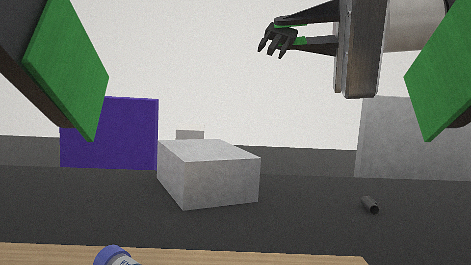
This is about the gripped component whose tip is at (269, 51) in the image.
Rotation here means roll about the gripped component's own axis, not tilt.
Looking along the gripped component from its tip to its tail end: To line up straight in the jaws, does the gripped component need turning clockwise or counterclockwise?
Counterclockwise

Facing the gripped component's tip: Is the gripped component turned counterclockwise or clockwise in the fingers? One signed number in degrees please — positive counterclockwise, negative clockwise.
-18

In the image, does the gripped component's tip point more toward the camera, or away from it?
Toward
